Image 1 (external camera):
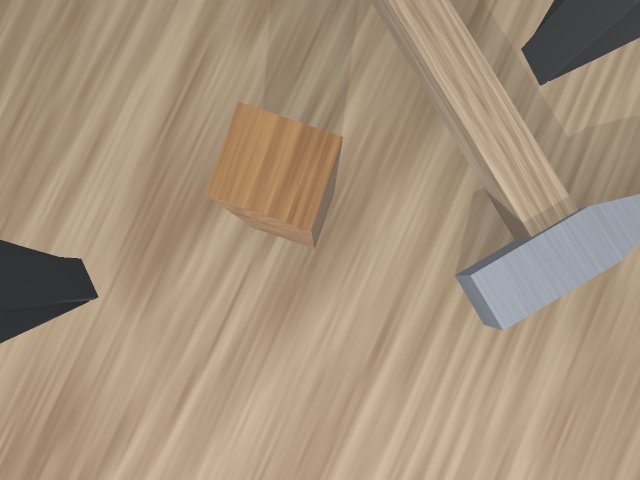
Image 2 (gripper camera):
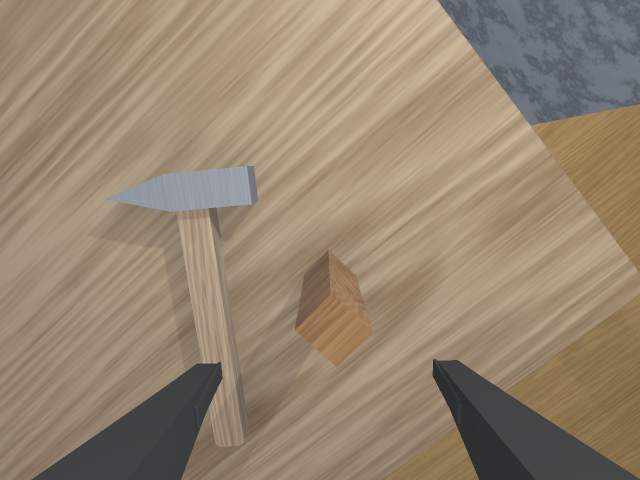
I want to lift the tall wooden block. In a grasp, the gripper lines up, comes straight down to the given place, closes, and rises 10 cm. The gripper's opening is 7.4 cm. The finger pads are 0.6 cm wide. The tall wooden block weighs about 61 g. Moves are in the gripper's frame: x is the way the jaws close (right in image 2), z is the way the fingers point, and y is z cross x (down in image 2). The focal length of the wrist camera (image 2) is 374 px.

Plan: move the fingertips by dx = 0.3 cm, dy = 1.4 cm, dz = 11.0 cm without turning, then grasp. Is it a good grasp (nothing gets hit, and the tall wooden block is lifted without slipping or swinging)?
Yes.

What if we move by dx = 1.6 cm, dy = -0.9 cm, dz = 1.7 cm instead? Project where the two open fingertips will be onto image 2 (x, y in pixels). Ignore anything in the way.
[272, 326] and [462, 323]

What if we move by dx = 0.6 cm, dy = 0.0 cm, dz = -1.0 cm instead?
[233, 385] and [461, 382]

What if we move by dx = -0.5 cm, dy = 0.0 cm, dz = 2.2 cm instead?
[223, 341] and [404, 338]

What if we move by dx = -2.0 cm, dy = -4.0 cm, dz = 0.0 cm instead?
[153, 261] and [376, 257]

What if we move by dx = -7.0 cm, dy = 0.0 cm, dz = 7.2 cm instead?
[128, 300] and [264, 298]

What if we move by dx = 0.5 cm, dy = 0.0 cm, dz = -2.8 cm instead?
[214, 422] and [480, 420]

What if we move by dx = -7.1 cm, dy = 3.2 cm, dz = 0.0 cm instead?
[38, 451] and [237, 449]
